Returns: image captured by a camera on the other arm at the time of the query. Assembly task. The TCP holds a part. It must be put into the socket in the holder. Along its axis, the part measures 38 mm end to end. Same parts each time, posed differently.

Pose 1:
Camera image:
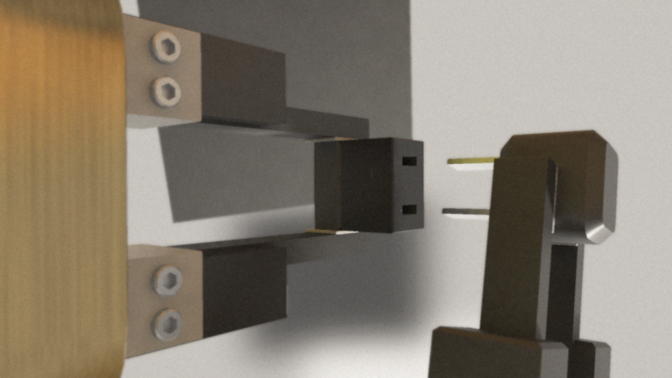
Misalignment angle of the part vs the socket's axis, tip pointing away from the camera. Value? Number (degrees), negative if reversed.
0
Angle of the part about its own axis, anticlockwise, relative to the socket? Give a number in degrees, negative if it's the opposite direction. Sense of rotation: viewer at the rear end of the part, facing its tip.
-13
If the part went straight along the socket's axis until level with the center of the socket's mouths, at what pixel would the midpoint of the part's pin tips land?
(417, 188)

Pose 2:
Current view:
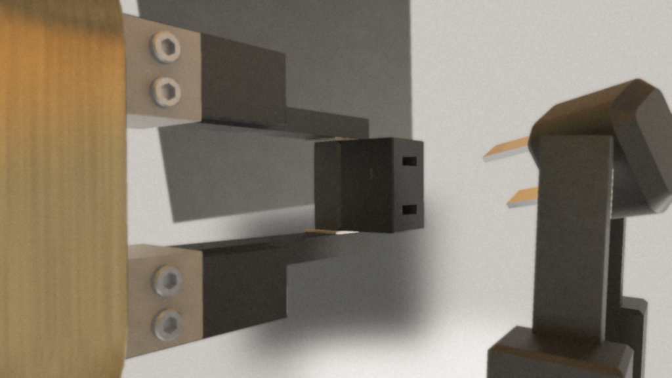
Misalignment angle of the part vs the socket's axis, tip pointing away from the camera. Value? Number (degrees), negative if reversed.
+19
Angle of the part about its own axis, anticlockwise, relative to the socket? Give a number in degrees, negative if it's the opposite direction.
+29
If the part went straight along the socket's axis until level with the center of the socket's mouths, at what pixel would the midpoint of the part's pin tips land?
(416, 178)

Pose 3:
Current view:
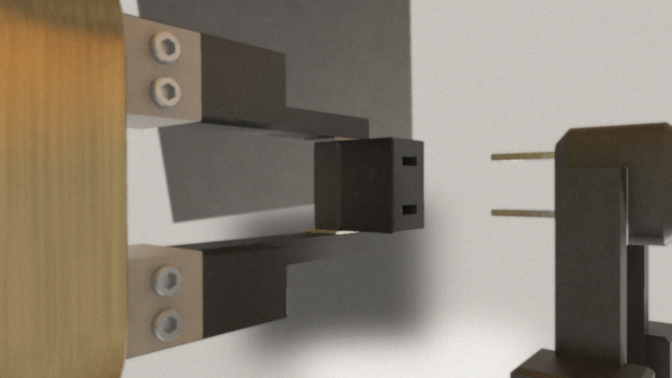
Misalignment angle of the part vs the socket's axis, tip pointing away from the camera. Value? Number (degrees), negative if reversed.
0
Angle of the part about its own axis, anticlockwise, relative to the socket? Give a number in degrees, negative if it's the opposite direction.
0
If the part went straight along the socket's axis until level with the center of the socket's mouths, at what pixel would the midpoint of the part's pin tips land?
(409, 185)

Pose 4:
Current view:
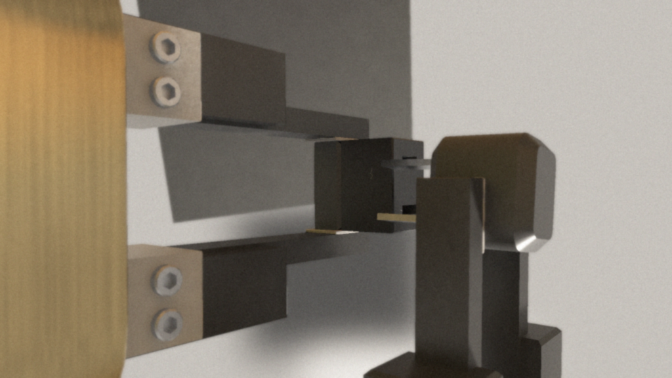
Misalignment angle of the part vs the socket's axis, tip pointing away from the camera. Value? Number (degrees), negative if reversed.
0
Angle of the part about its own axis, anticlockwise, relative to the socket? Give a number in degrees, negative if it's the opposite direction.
-7
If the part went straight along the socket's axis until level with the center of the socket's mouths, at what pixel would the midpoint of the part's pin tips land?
(383, 191)

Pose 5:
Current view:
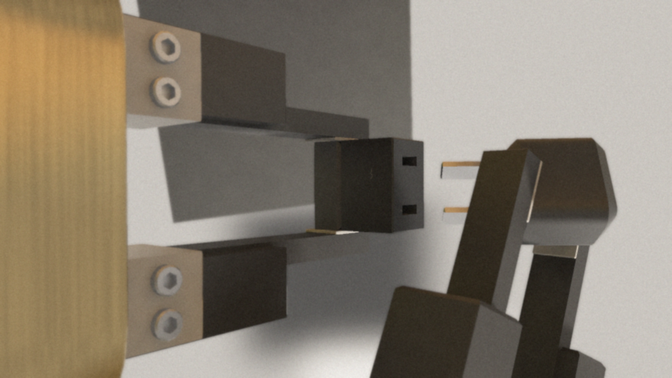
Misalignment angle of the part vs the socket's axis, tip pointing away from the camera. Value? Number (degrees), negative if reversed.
-31
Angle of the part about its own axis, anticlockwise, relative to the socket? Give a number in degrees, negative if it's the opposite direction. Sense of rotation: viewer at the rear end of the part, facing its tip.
-30
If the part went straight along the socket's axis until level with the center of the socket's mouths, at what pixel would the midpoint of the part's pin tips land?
(406, 192)

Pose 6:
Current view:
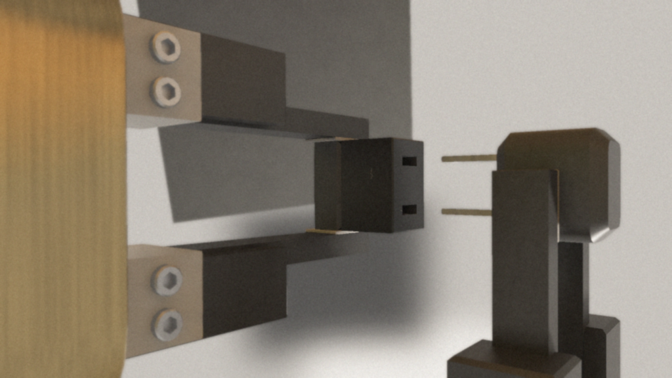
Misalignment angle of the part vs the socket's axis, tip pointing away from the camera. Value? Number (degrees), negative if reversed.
0
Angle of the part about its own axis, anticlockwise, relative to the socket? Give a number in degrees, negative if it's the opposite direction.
0
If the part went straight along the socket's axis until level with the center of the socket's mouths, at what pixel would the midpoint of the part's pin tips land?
(408, 185)

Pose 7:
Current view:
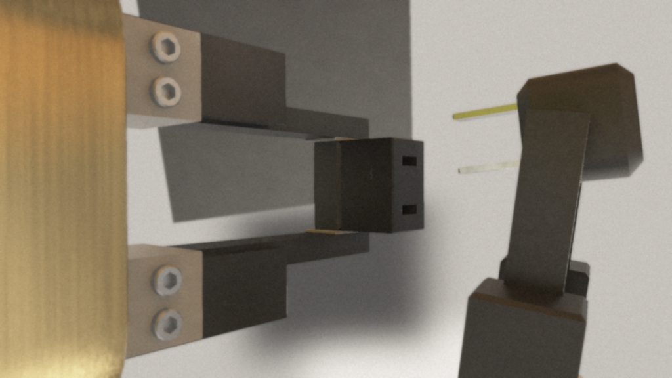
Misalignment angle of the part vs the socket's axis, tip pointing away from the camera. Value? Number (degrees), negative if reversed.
-11
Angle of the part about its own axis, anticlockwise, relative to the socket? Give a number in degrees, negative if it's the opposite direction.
+2
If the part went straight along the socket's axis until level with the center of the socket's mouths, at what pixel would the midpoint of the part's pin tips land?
(404, 147)

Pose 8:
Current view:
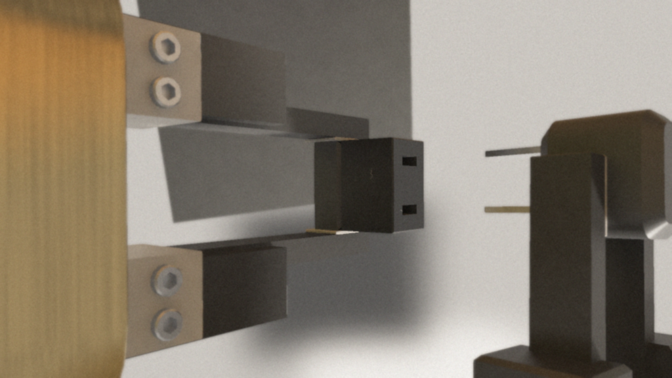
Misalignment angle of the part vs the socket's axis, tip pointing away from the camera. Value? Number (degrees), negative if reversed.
+9
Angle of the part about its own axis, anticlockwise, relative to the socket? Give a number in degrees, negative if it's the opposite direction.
-4
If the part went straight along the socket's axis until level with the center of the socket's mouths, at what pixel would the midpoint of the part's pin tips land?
(406, 183)
